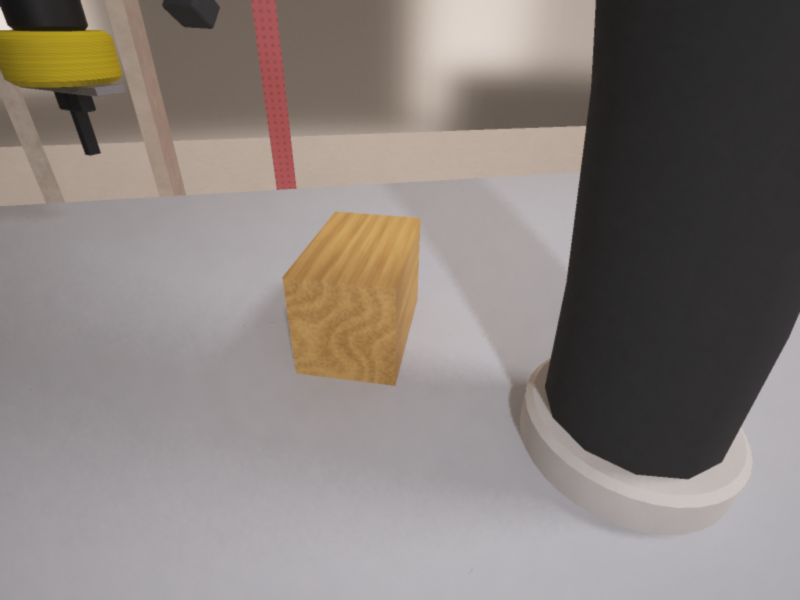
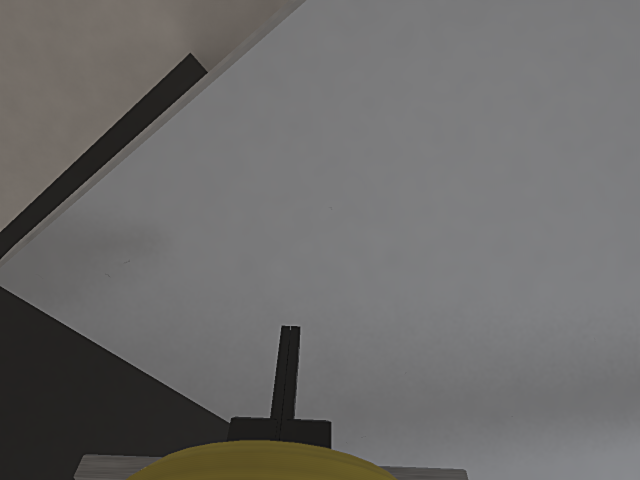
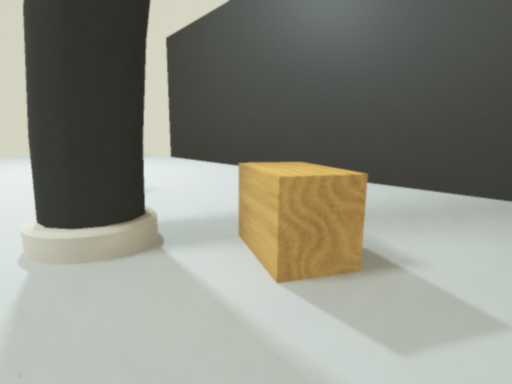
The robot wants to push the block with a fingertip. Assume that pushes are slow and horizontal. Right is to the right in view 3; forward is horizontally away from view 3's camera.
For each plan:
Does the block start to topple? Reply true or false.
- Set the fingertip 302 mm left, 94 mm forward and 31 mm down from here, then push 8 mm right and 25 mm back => false
